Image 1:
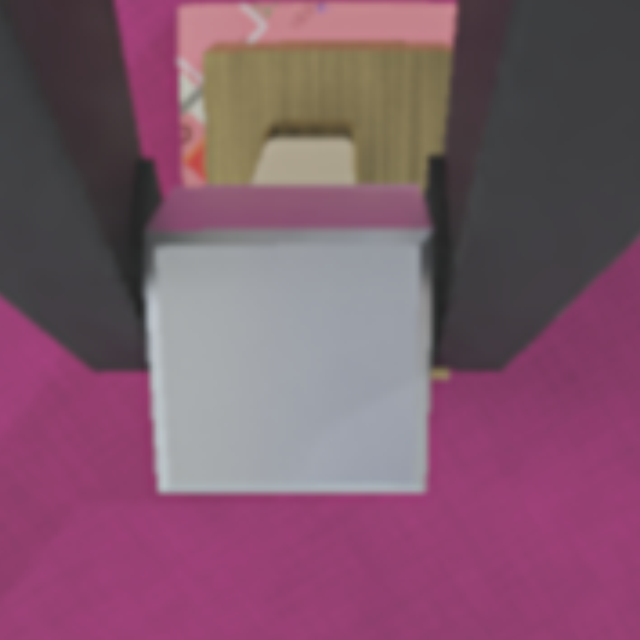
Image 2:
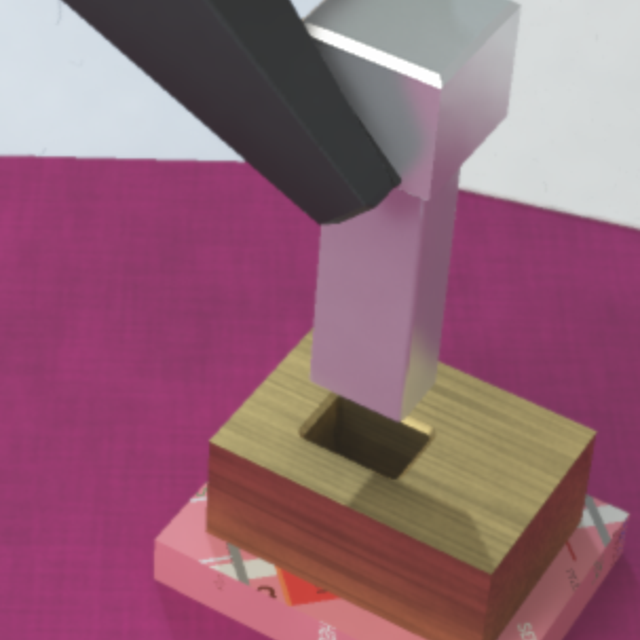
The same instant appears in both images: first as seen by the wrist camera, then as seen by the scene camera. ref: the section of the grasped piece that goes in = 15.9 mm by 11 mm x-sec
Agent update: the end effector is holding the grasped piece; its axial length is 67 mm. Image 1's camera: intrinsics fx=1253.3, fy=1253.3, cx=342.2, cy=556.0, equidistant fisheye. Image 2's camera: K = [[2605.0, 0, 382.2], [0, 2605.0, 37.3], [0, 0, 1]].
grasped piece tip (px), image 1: (309, 199)
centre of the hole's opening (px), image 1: (311, 183)
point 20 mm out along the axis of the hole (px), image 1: (307, 214)
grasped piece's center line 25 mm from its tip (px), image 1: (303, 245)
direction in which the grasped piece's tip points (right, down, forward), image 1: [0.00, -0.47, 0.88]
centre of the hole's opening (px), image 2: (367, 432)
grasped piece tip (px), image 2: (372, 379)
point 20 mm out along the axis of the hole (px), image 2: (376, 333)
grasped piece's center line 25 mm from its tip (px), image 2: (385, 250)
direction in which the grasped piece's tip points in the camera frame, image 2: [-0.07, 0.81, 0.59]
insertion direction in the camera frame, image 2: [-0.07, 0.81, 0.59]
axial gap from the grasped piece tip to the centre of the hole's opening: 11 mm
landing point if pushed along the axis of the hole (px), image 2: (367, 432)
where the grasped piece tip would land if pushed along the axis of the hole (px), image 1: (311, 184)
